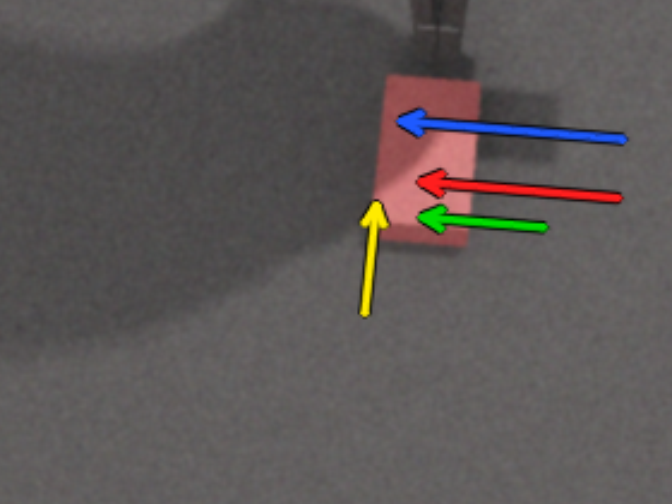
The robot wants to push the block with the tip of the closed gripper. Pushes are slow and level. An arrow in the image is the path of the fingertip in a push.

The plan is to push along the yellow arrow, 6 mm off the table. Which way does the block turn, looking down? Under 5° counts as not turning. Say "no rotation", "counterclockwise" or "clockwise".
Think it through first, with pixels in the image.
The push goes from (364, 313) to (376, 205).
In the image, it goes mostly up.
The center of mass is at (426, 160).
The push's line passes left of the center of mass.
Pushing up, left of the center of mass, turns it clockwise.
Answer: clockwise
